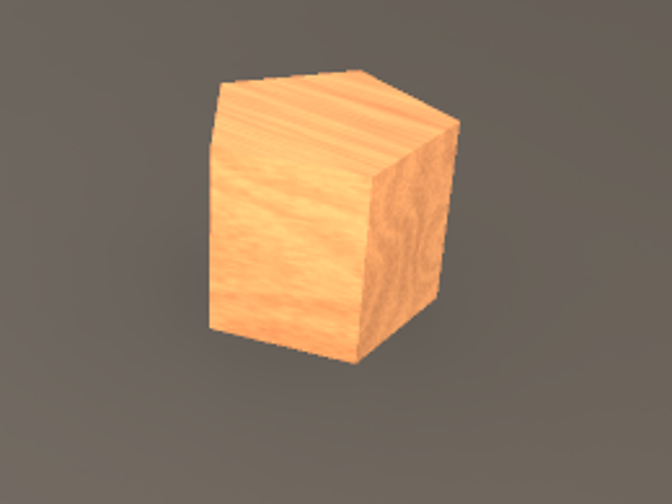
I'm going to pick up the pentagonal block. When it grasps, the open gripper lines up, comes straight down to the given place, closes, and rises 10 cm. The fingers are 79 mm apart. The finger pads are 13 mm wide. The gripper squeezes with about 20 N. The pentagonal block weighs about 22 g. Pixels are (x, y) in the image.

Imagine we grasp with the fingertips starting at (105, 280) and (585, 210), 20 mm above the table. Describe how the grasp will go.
It slips out as the fingers close.
